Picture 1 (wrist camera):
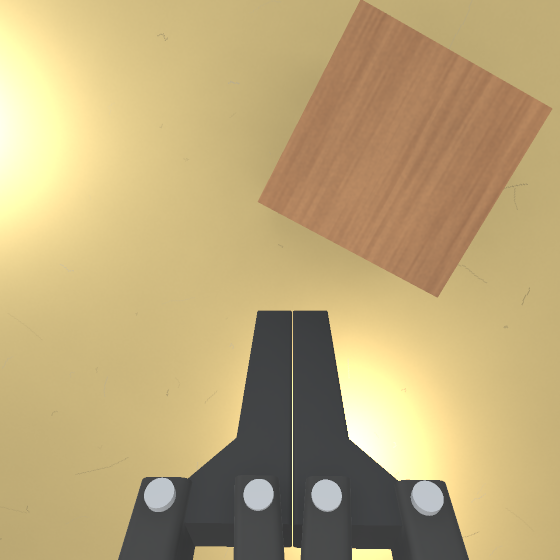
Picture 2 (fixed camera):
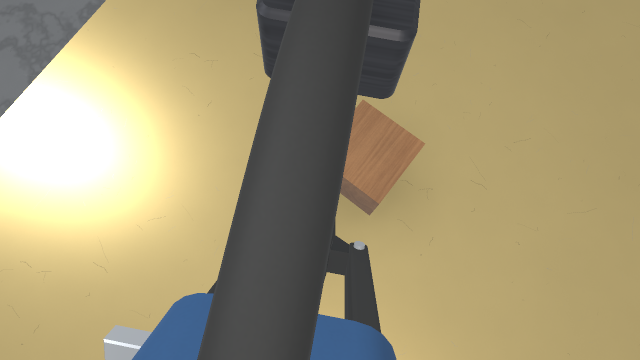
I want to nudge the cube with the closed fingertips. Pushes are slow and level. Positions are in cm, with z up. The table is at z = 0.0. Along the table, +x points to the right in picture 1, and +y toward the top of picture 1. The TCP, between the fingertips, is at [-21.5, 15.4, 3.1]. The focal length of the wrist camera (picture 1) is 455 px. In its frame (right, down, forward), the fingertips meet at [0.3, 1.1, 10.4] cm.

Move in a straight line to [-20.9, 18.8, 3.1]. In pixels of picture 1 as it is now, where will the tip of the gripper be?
[323, 175]

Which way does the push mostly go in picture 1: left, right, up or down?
up

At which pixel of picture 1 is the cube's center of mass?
[380, 164]

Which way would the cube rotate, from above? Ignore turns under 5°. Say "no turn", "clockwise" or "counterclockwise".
clockwise
